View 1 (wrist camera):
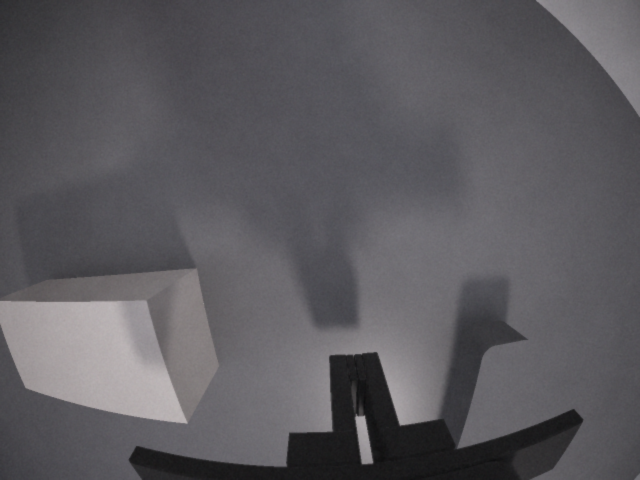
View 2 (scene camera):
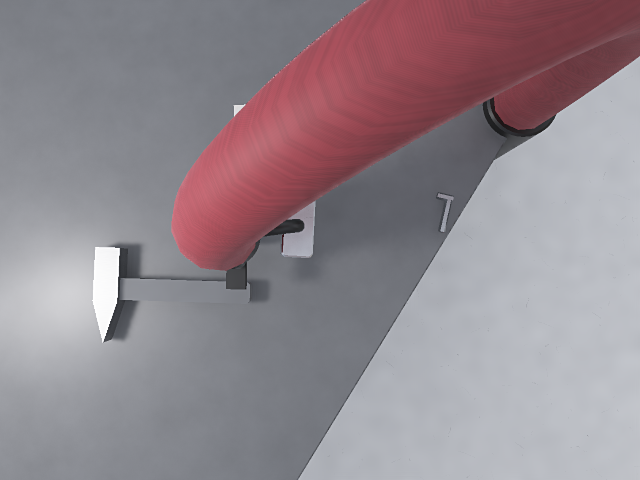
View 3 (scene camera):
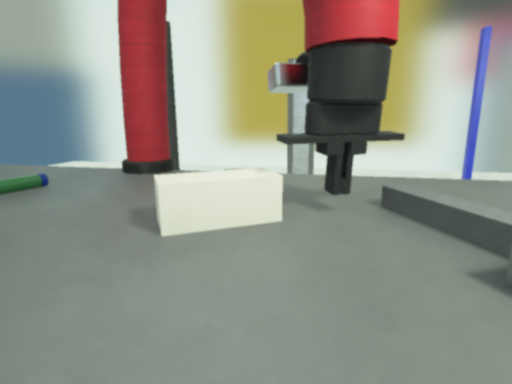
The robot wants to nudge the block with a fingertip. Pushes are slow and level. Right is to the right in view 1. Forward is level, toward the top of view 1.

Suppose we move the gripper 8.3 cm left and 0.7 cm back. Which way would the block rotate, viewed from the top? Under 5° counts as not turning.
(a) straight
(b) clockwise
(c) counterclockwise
b

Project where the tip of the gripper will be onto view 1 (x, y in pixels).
(151, 373)

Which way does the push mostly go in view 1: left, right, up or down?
left

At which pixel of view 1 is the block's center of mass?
(93, 337)

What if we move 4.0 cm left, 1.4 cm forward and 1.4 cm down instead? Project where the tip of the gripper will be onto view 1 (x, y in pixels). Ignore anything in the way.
(250, 323)

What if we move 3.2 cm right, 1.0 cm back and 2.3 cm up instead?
(450, 426)

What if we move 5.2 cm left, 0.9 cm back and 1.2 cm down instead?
(227, 370)

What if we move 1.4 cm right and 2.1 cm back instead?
(384, 413)
